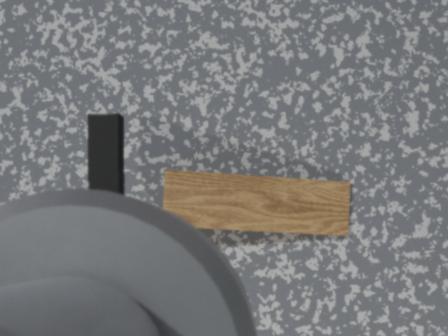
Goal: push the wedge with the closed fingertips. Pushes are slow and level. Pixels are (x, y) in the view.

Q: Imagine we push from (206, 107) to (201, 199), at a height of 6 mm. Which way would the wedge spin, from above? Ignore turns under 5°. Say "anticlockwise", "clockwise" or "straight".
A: anticlockwise
